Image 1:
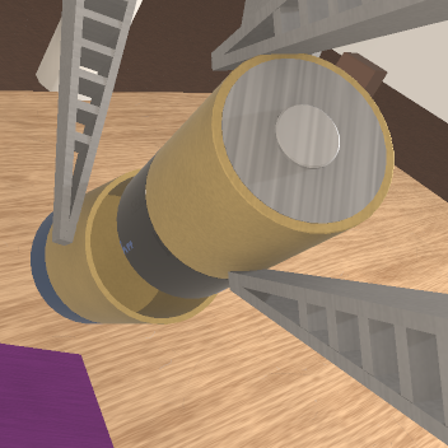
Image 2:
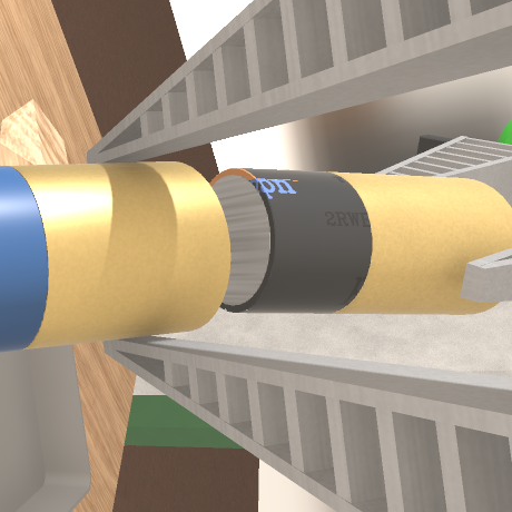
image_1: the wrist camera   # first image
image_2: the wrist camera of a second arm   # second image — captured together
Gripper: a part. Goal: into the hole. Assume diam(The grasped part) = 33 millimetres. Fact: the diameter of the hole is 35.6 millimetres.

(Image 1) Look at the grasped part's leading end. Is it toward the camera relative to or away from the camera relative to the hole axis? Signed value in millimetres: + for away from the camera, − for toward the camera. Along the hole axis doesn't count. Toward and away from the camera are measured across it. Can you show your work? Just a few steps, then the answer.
Image 1: tip at (184, 227), hole at (159, 243)
Image 2: tip at (229, 239), hole at (173, 245)
Let g be the gap along the axis, d the offset away from image 1's camera, and s the offset downward in image 1
s ≈ -2.3 mm
In image 1 it looks 6.6 mm out along the axis: 0.37 g + 0.93 d + 0.01 s = 6.6
In image 2 it looks 12.4 mm out along the axis: 0.82 g + 0.28 d - 0.5 s = 12.4
Solving: g = 13.1 mm, d = 1.9 mm
Answer: 1.9
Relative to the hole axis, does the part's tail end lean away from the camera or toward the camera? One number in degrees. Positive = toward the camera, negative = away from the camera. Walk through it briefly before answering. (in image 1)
Tip at (184, 227)
50 mm back along its center line: (276, 158)
If it were straight, that would be at (294, 197)
The difference has a component of 3.3 px toward the camera
At about 4.9 px/mm, that's 3.3 / 4.9 = 0.7 mm
Its tail end leans asin(0.7 / 50) = 1° that way, so its tip points away from the camera
Answer: 1
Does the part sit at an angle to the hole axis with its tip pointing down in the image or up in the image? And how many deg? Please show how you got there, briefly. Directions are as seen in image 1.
Tip at (184, 227)
50 mm back along its center line: (276, 158)
If it were straight, that would be at (294, 197)
The difference has a component of 42.8 px up in the image
At about 5.65 px/mm, that's 42.8 / 5.65 = 7.6 mm
Its tail end leans asin(7.6 / 50) = 9° that way, so its tip points down in the image
Answer: Down, 9°
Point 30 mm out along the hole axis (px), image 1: (210, 231)
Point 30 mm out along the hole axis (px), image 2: (280, 238)
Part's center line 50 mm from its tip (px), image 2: (420, 244)
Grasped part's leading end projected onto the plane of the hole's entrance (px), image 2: (181, 243)
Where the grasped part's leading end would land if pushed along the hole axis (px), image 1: (163, 232)
